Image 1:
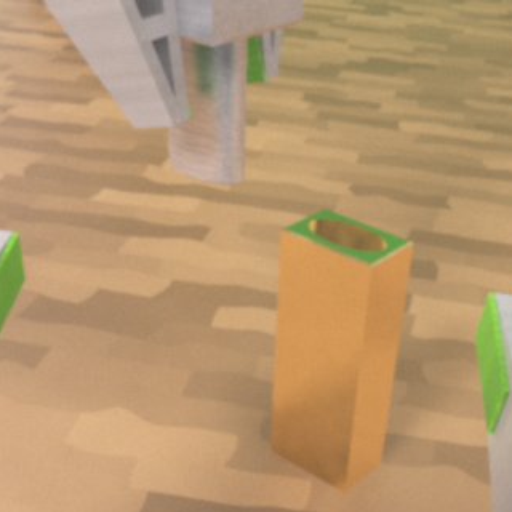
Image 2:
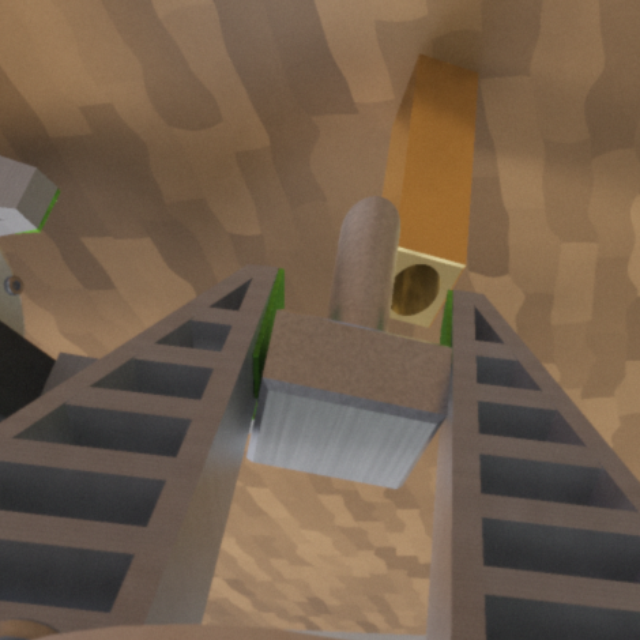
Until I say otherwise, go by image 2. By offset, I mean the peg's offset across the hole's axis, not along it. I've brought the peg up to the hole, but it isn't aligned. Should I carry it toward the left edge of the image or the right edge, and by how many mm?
The right edge, 8.6 mm
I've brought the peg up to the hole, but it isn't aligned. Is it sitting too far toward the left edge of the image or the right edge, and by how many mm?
The left edge, 8.6 mm
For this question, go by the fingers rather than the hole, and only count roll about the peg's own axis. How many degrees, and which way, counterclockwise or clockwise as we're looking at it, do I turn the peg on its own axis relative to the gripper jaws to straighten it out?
10 degrees counterclockwise
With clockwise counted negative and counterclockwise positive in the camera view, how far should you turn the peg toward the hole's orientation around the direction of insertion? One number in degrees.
-2°
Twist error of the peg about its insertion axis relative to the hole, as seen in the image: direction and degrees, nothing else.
counterclockwise 2°
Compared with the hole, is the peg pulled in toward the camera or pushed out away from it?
Pulled in
